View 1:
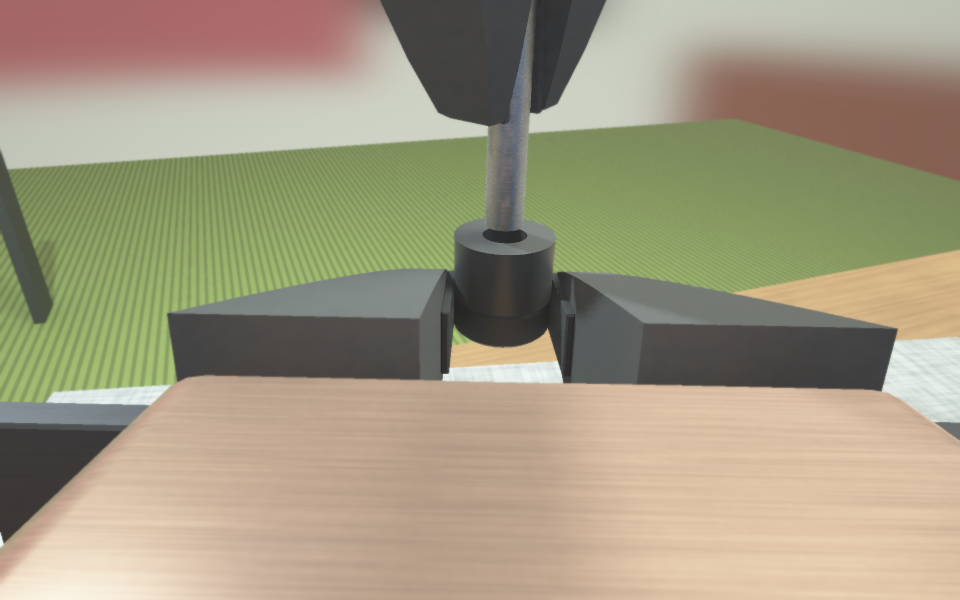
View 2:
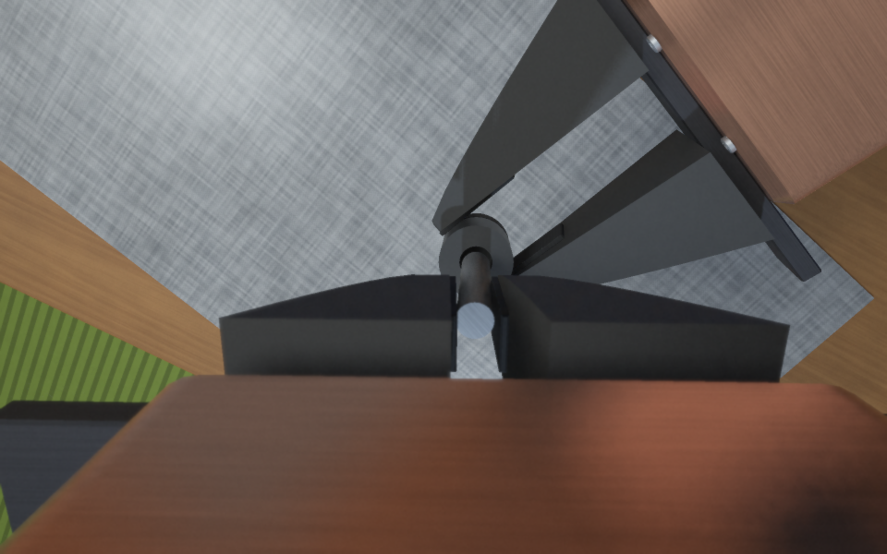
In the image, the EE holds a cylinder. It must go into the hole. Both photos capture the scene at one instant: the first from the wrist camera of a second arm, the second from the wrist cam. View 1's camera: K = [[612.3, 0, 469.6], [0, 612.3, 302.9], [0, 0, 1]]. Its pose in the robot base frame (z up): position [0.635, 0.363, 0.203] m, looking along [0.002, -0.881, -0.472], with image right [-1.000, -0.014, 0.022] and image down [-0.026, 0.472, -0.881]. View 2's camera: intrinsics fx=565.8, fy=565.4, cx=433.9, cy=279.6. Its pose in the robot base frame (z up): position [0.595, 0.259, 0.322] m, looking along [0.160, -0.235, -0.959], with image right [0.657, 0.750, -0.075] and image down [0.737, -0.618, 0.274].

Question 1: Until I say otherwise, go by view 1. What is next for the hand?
It's lined up and straight, so guide it straight in.
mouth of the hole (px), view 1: (504, 234)
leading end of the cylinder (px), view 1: (503, 224)
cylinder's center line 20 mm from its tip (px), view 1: (507, 135)
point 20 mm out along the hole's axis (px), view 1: (508, 147)
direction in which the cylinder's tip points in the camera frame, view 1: [-0.02, 0.88, 0.47]
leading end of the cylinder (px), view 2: (475, 265)
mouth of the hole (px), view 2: (475, 262)
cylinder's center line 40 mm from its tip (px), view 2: (475, 308)
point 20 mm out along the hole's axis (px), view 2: (475, 280)
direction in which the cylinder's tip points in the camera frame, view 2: [0.08, -0.28, 0.96]
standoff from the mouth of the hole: 2.4 mm
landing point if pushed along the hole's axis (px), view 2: (475, 263)
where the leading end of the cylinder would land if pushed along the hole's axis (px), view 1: (503, 234)
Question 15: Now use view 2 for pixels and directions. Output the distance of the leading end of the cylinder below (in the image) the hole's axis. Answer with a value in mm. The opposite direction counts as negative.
+0.4
